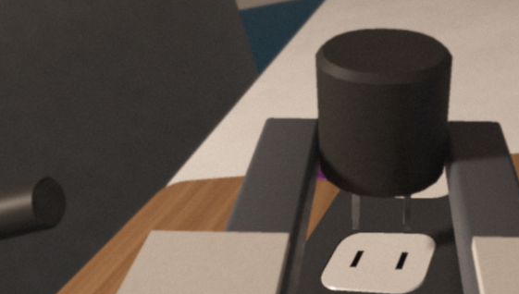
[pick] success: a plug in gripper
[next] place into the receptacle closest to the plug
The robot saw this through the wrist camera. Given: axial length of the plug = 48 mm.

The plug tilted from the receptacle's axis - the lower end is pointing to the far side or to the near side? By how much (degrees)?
8° to the far side
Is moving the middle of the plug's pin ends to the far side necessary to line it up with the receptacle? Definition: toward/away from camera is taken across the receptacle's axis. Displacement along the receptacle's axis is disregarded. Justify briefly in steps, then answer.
Lower end at [381, 222], receptacle at [379, 259]
Gap along the axis ≈ 12.2 mm
Pushed straight in, it lands at [391, 261]
Its miss has a component of 4.7 px to the near side
Scale that way ≈ 2.43 px/mm
Offset = 4.7 / 2.43 = 1.9 mm
Answer: yes
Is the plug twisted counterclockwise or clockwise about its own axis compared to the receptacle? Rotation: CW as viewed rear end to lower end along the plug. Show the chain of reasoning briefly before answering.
Across its lower end, its midline runs from [353, 221] to [409, 222]
Matched to the receptacle, that would run from [354, 216] to [408, 228]
So it's rolled about 17° counterclockwise
Answer: counterclockwise
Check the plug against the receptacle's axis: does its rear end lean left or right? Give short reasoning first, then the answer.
Lower end at [381, 222]
30 mm back along its center line: [382, 119]
If it were straight, that would be at [354, 115]
The difference has a component of 26.1 px right
At about 4.33 px/mm, that's 26.1 / 4.33 = 6.0 mm
Its rear end leans asin(6.0 / 30) = 12° that way, so its lower end points left
Answer: right
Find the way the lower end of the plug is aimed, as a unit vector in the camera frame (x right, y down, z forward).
[-0.01, 0.89, 0.45]
